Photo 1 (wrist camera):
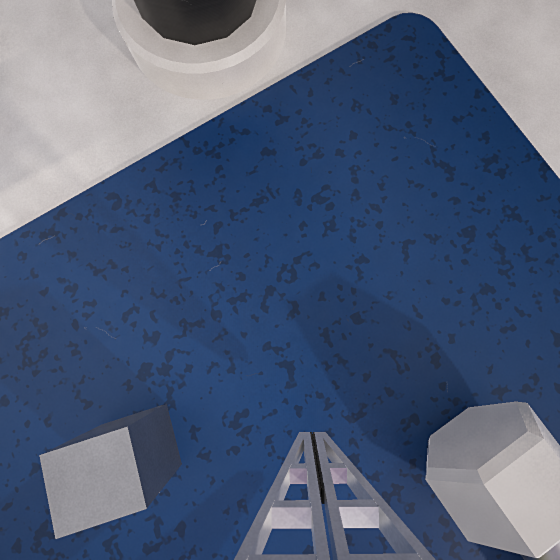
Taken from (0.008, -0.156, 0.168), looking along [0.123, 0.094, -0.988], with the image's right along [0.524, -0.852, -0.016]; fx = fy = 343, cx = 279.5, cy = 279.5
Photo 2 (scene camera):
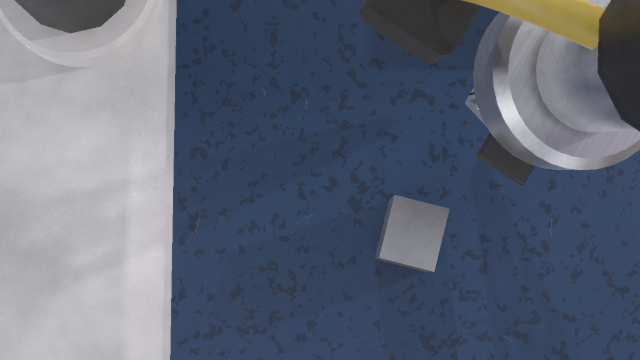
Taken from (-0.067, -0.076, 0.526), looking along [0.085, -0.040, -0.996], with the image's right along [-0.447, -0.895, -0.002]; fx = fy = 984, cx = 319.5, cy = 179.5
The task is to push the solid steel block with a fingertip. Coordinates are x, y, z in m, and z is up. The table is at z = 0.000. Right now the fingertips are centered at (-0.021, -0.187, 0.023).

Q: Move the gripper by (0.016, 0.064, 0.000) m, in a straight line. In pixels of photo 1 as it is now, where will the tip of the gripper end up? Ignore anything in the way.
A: (202, 319)

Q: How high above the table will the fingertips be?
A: 0.023 m

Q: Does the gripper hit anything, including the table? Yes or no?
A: No
